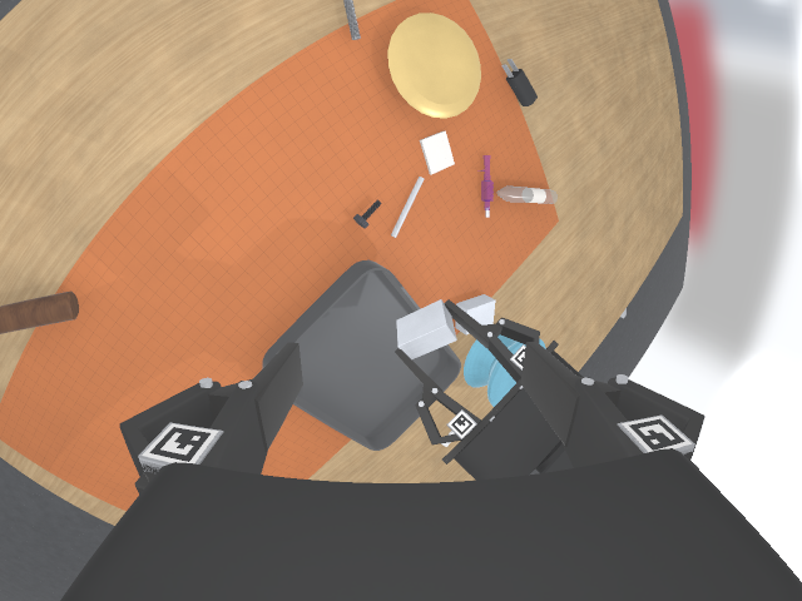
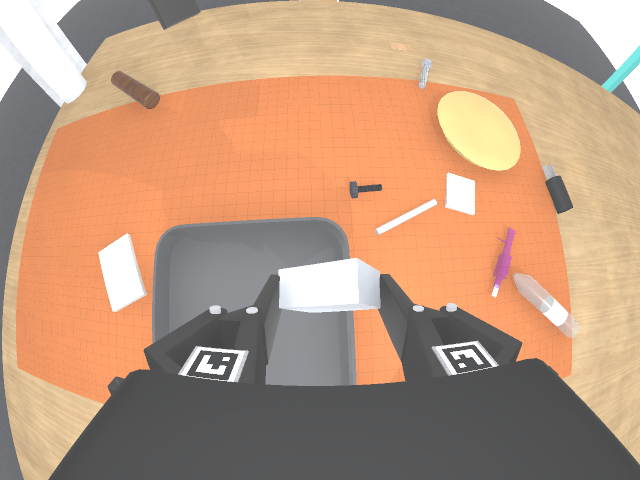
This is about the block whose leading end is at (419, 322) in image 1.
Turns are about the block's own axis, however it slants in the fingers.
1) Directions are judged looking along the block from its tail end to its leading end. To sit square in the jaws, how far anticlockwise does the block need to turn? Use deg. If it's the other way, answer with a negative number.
-31
